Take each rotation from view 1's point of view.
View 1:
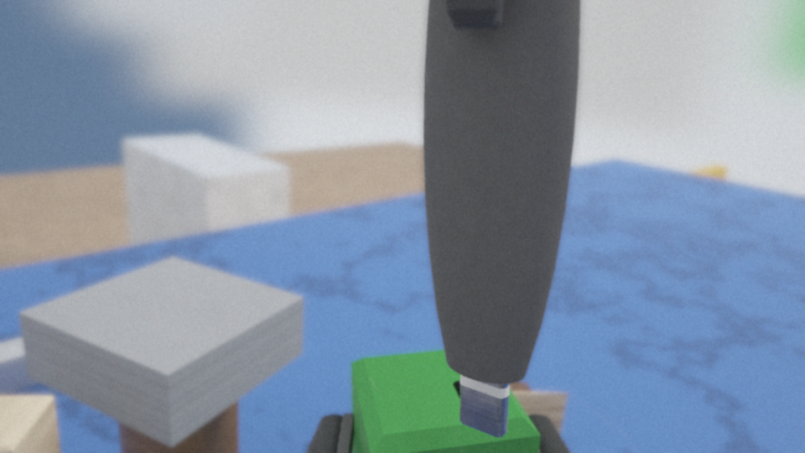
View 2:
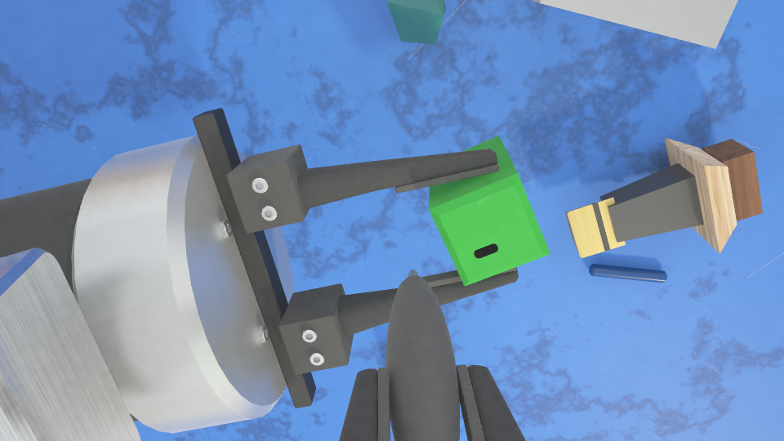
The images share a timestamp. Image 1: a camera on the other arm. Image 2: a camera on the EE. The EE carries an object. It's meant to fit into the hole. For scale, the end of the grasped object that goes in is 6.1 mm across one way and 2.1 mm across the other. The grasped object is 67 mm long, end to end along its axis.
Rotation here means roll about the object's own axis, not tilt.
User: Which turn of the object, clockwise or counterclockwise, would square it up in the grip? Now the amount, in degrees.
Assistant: Counterclockwise, 25.2 degrees
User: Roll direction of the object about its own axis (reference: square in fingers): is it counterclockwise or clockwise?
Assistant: Clockwise
